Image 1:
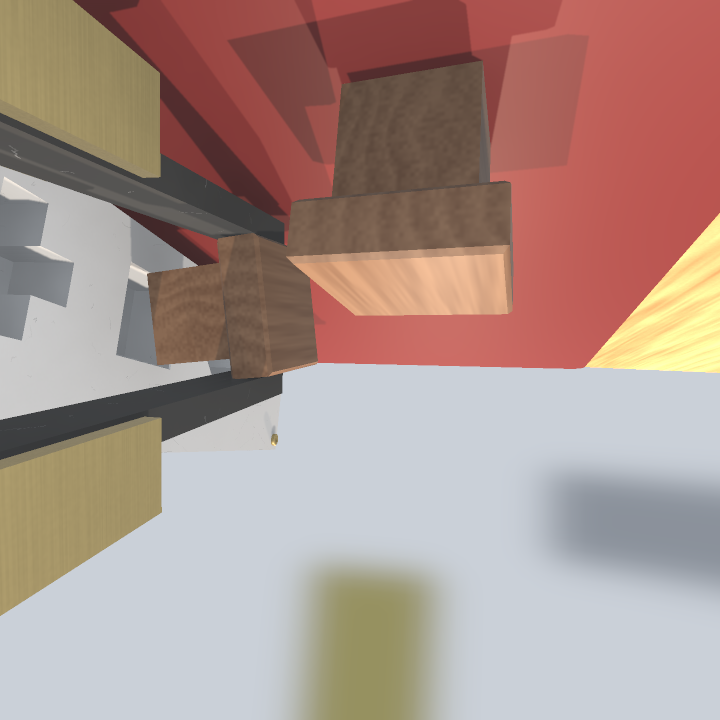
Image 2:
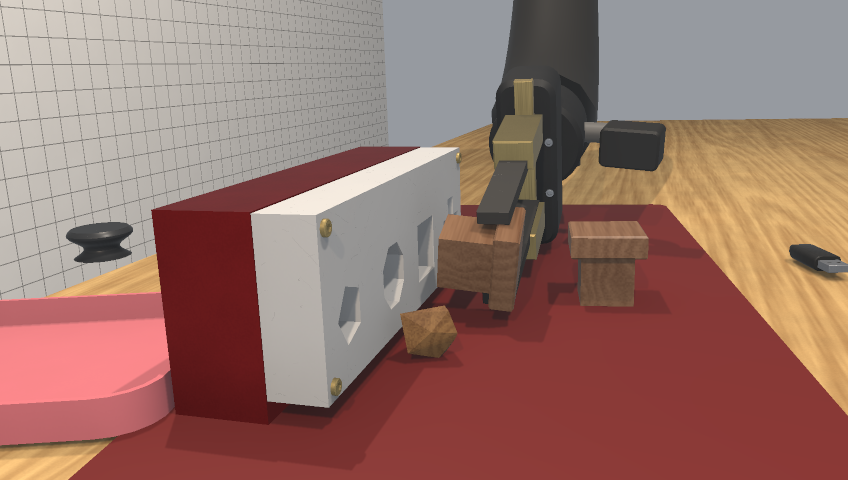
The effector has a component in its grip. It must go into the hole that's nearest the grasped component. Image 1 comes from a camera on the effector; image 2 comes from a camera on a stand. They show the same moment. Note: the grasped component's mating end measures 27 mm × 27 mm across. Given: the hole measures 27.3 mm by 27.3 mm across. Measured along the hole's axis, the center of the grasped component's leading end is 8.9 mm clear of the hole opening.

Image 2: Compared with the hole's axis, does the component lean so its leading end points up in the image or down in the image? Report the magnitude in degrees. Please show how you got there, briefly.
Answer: Leading end at (442, 249)
30 mm back along its center line: (502, 256)
If it were straight, that would be at (501, 252)
The difference has a component of 4.8 px down in the image
At about 2.04 px/mm, that's 4.8 / 2.04 = 2.4 mm
Its rear end leans asin(2.4 / 30) = 5° that way, so its leading end points up in the image
Final answer: 5° up
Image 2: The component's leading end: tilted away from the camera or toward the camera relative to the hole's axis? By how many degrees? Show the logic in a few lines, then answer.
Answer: If it were straight, the component would be seen about 75° from end-on
It's seen about 82° from end-on
Its rear end leans 82 - 75 = 7° away from the camera, so its leading end points toward the camera
Final answer: 7° toward
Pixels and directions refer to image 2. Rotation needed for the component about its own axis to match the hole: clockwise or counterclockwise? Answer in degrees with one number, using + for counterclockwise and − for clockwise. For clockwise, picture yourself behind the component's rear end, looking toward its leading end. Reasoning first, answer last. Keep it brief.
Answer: Across its leading end, its midline runs from (441, 273) to (443, 226)
Matched to the hole, that would run from (440, 275) to (444, 223)
So it's rolled about 14° counterclockwise
Final answer: -14
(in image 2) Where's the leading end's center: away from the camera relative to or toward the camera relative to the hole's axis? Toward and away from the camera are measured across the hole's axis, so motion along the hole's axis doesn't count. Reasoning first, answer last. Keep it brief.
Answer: Image 2: leading end at (442, 249), hole at (426, 247)
Image 1: leading end at (180, 319), hole at (152, 319)
Let g be the gap along the axis, d the offset away from image 2's camera, and s the offset downward in image 2
s ≈ 0.9 mm
In image 2 it looks 8.2 mm out along the axis: 0.96 g + 0.27 d = 8.2
In image 1 it looks 8.3 mm out along the axis: 0.83 g - 0.49 d + 0.26 s = 8.3
Solving: g = 8.9 mm, d = -1.3 mm
Final answer: toward
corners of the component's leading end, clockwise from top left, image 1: (146, 273), (199, 280), (208, 358), (157, 365)
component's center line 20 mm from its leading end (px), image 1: (236, 313)
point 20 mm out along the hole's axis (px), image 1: (209, 321)
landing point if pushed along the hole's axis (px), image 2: (425, 249)
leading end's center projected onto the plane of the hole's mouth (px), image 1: (155, 318)
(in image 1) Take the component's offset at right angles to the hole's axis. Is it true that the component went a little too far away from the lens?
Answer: Yes
